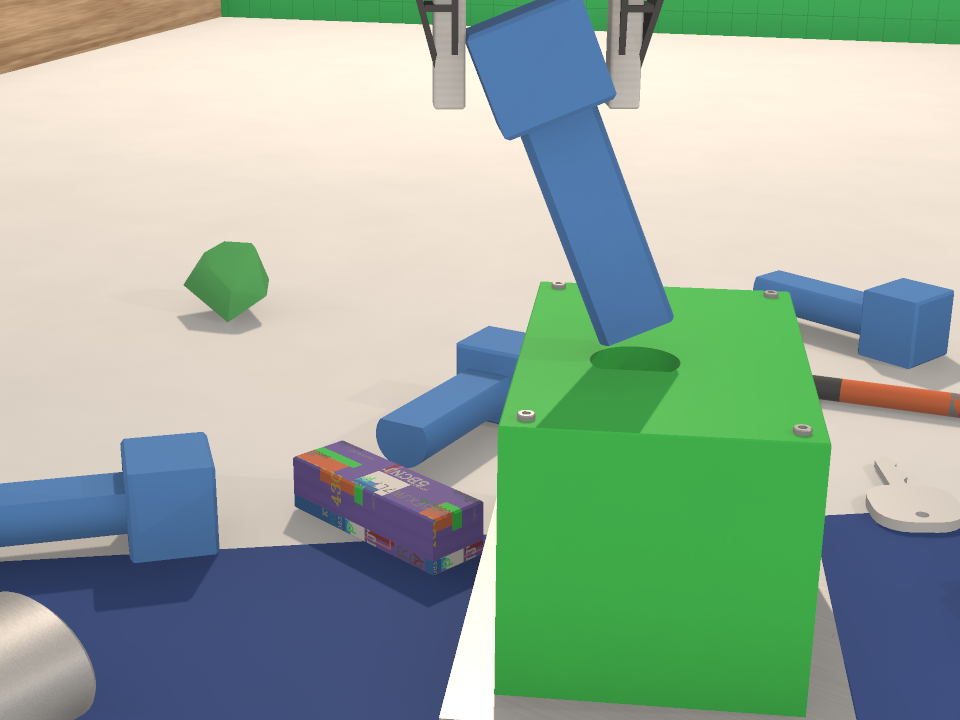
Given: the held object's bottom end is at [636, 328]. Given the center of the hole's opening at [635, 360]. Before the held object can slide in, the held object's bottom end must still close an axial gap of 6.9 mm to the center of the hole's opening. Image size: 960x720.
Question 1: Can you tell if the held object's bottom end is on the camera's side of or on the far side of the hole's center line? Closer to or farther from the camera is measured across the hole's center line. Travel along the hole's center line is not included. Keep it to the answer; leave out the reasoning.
Far side
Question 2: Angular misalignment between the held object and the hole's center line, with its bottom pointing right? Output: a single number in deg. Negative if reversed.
22
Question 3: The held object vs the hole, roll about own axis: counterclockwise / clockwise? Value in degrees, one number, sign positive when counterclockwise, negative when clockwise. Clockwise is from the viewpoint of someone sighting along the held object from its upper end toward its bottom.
11
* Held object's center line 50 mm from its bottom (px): [563, 133]
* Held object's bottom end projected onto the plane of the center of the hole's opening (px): [634, 355]
